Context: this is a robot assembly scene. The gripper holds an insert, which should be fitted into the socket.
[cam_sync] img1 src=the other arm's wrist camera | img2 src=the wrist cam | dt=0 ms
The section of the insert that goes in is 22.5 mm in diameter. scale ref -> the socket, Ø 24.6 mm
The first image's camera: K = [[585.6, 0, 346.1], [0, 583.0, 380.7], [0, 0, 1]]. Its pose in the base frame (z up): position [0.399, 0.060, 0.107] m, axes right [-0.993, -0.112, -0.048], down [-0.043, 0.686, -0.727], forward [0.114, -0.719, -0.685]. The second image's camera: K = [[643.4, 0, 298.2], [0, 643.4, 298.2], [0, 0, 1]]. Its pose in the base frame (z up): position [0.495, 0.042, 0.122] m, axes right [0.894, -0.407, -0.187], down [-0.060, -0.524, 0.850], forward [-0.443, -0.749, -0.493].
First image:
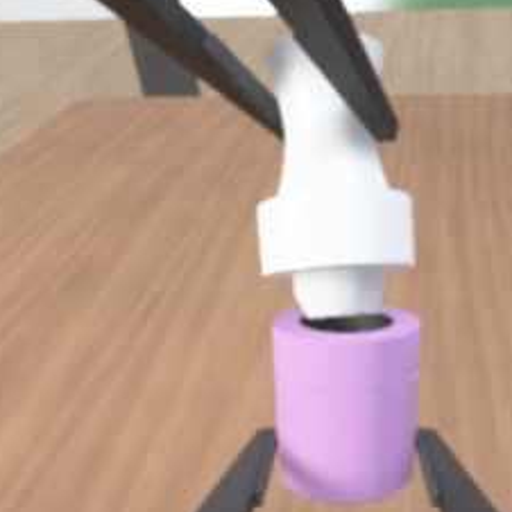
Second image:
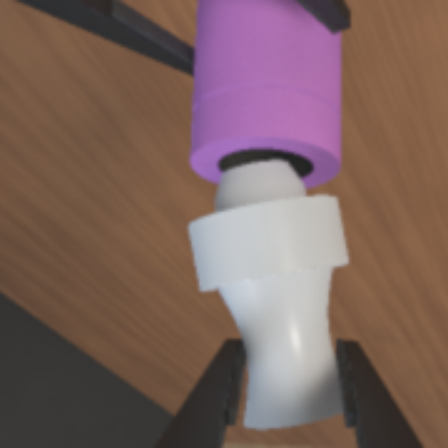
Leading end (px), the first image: (342, 315)
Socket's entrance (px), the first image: (346, 320)
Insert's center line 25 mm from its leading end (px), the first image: (334, 212)
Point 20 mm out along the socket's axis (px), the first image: (346, 241)
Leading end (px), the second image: (254, 170)
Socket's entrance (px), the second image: (265, 167)
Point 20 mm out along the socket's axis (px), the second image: (264, 243)
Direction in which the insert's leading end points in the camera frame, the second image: [-0.19, -0.98, -0.01]
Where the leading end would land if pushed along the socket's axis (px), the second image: (255, 158)
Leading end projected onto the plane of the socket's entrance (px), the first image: (342, 326)
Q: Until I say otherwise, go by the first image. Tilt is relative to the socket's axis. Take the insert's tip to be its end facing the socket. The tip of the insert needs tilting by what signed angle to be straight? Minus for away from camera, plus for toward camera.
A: -15°
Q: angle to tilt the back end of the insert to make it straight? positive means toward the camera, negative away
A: +15°
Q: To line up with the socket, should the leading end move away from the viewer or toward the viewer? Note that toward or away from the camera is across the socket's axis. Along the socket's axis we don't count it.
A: Away
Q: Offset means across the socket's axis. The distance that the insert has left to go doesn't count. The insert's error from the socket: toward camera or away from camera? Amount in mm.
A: Toward camera, 6 mm.
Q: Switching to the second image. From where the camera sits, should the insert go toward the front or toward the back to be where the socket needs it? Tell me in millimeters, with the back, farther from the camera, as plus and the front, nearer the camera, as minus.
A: +5 mm
